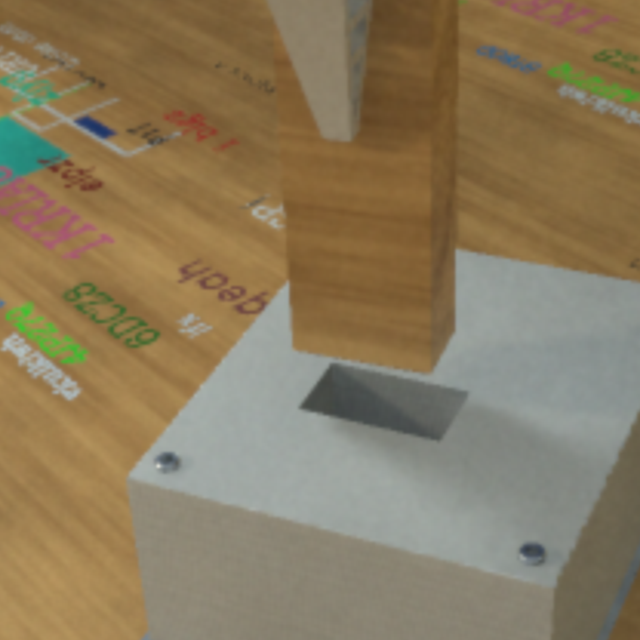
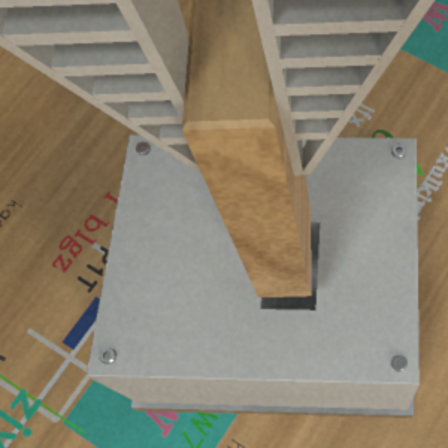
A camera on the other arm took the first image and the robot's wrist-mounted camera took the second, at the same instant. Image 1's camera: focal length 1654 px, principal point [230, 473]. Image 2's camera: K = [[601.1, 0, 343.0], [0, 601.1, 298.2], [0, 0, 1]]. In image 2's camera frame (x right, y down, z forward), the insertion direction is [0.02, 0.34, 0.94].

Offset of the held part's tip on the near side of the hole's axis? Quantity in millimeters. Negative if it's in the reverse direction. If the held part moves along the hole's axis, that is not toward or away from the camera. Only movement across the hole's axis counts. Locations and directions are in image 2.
1.6
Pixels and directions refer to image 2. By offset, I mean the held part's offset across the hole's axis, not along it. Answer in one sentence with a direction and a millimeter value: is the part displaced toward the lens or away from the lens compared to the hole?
It is displaced 1.6 mm toward the lens.
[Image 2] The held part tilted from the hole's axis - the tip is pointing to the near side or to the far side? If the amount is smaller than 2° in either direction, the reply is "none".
none
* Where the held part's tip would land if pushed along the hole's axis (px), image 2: [290, 270]
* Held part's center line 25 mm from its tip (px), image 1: [370, 222]
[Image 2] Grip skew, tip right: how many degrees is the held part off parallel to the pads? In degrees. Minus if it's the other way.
0
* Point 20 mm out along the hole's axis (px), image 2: [282, 233]
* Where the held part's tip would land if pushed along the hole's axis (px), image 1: [375, 398]
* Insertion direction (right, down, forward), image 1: [0.08, 0.78, 0.62]
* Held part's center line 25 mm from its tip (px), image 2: [273, 208]
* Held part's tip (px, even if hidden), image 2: [285, 252]
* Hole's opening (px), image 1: [384, 400]
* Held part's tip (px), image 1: [374, 344]
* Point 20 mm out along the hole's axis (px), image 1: [382, 308]
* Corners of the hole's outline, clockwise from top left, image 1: [332, 362], [470, 392], [440, 441], [297, 408]
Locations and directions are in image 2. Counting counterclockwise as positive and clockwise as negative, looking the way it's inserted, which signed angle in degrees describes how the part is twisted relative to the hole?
3°
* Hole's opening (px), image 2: [291, 264]
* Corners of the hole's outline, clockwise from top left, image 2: [267, 221], [320, 222], [315, 310], [260, 309]
